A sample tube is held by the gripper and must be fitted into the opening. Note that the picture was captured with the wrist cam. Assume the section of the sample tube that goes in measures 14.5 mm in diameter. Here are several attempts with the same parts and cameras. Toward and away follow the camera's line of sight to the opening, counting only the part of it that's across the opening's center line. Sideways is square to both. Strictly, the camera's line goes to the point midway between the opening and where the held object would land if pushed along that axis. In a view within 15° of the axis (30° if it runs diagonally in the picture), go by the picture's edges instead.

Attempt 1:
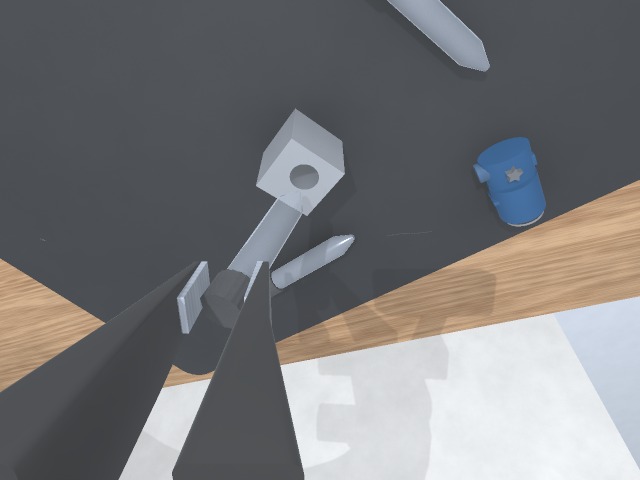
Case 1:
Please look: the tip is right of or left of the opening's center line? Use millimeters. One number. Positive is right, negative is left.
-2.7
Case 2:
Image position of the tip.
[298, 193]
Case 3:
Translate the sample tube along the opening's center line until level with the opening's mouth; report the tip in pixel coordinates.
[299, 181]

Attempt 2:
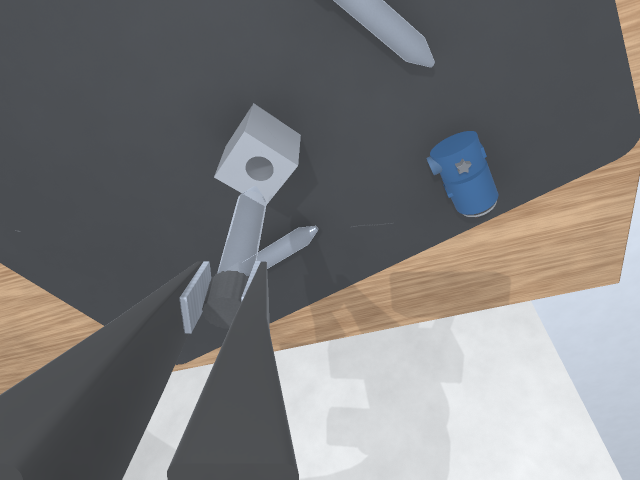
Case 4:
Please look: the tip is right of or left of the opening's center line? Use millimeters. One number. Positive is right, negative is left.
0.0
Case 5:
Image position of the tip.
[255, 189]
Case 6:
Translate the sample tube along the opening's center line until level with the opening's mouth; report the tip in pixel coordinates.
[259, 168]

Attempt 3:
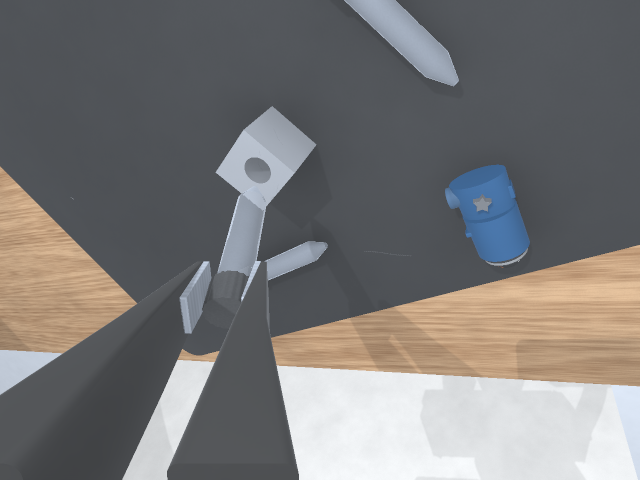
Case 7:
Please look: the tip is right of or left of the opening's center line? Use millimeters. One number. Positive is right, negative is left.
5.5
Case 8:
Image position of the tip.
[255, 189]
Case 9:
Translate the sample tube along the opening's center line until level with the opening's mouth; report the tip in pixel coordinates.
[265, 176]

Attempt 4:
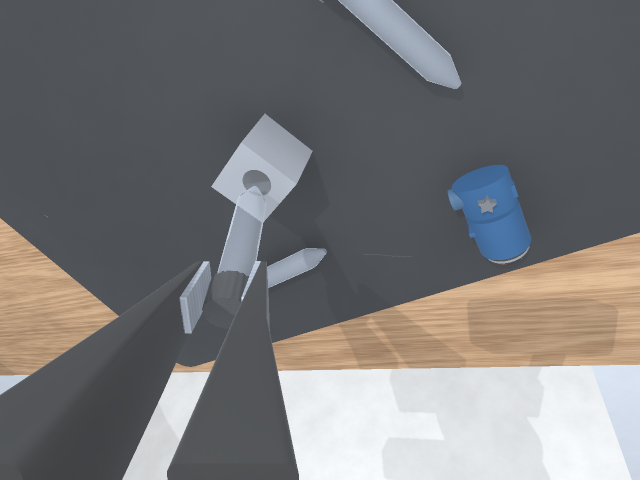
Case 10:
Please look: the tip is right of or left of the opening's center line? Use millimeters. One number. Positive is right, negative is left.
0.8
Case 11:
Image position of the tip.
[255, 189]
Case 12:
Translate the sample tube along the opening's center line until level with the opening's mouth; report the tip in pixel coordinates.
[256, 186]

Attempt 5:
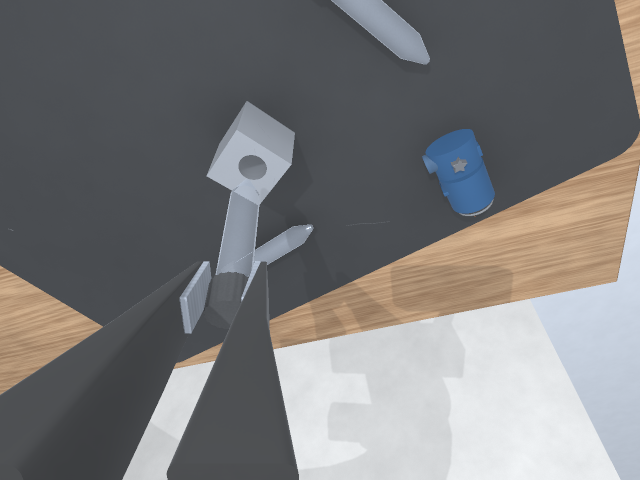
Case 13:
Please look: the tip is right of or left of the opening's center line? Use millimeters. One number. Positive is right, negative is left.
-0.8
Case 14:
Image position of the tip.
[247, 181]
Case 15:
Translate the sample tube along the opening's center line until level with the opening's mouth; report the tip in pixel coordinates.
[252, 163]

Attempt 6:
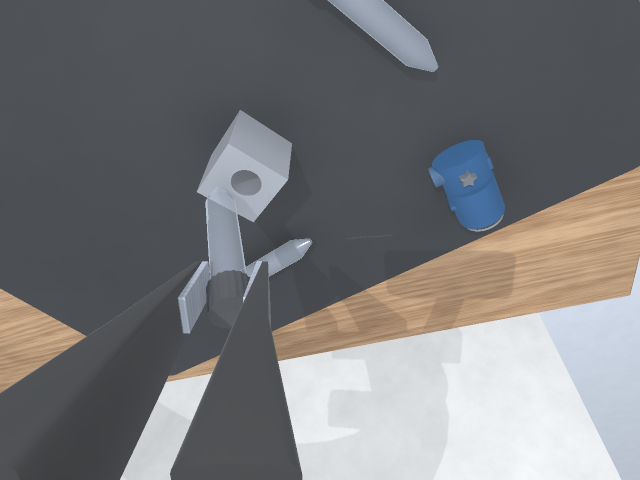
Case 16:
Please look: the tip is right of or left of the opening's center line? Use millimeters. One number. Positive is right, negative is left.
-12.2
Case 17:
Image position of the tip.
[219, 189]
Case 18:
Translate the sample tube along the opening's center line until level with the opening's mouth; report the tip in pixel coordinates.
[219, 188]

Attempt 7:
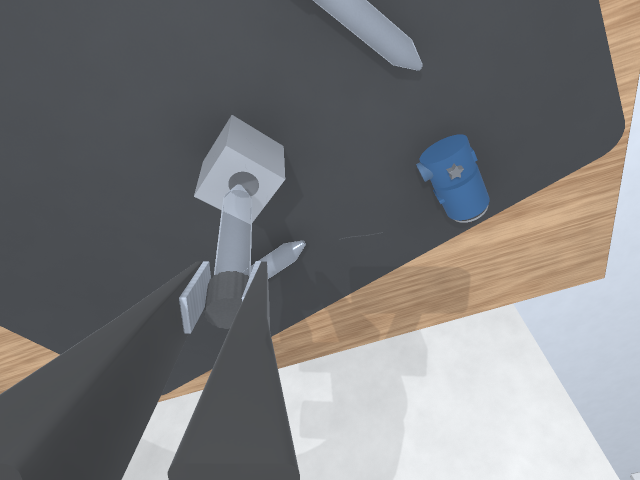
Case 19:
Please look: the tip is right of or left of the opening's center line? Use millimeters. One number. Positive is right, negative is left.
-2.3
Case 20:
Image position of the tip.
[238, 187]
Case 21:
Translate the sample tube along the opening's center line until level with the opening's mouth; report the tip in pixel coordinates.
[238, 187]

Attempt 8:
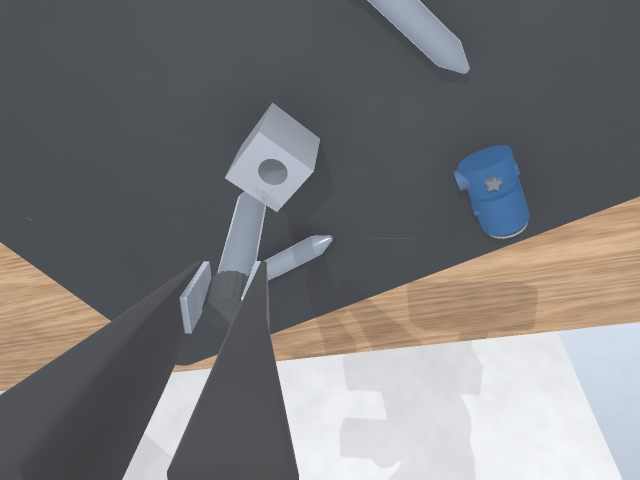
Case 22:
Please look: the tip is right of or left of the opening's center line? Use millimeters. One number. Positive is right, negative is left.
-5.6
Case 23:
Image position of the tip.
[255, 189]
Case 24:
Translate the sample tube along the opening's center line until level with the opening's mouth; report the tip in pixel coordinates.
[258, 180]
